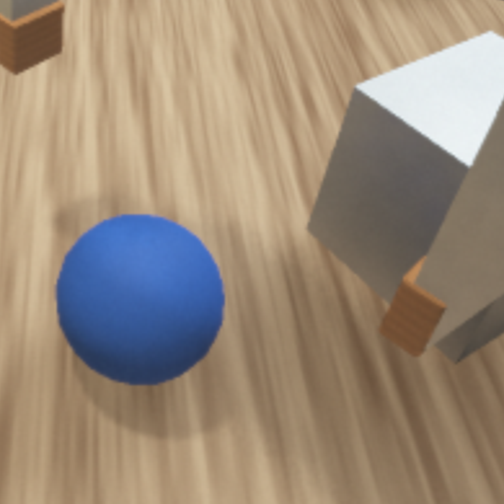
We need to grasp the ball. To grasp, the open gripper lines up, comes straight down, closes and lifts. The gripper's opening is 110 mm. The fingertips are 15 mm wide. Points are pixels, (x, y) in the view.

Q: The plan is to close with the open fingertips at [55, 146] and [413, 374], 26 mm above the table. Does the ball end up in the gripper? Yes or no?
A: No
